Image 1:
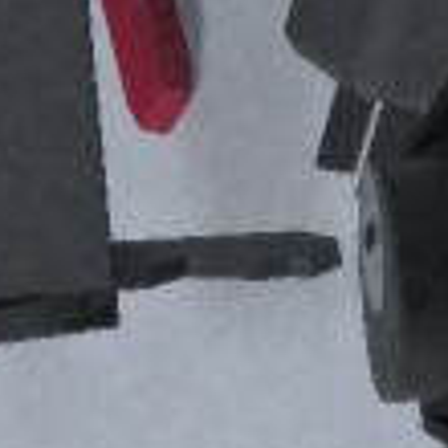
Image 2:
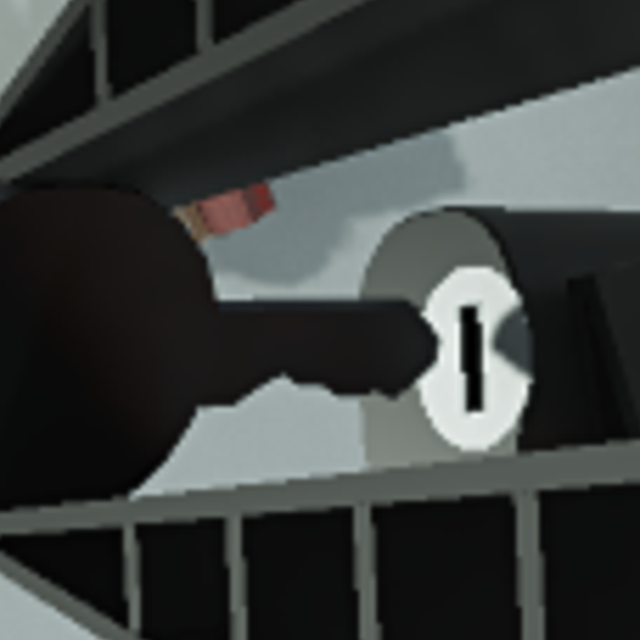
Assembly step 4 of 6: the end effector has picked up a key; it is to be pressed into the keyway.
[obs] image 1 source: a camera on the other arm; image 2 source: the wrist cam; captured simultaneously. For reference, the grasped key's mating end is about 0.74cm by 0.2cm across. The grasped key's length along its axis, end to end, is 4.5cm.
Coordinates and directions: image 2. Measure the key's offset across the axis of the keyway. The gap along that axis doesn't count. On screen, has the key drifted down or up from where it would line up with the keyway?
Up
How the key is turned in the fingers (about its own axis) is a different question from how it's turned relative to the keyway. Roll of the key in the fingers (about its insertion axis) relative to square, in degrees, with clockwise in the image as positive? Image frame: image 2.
30°
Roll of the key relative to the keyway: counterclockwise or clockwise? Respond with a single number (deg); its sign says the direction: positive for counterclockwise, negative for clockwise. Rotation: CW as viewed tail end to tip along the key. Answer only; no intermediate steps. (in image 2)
-30
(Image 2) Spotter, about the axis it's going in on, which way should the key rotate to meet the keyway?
Counterclockwise
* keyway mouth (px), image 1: (371, 235)
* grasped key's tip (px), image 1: (339, 252)
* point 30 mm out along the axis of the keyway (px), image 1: (20, 257)
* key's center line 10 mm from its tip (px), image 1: (225, 259)
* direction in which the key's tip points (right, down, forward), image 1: [0.97, -0.09, 0.23]
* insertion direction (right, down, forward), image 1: [0.97, -0.09, 0.22]
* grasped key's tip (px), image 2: (431, 348)
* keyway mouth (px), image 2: (472, 358)
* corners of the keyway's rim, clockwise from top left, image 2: (458, 305), (480, 301), (486, 411), (464, 414)
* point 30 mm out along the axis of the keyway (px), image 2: (117, 363)
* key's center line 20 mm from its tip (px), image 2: (198, 355)
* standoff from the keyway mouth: 2.9 mm
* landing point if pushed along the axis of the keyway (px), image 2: (462, 348)
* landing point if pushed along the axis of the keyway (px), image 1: (371, 250)
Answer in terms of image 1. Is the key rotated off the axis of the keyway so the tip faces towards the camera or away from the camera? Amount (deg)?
1° away
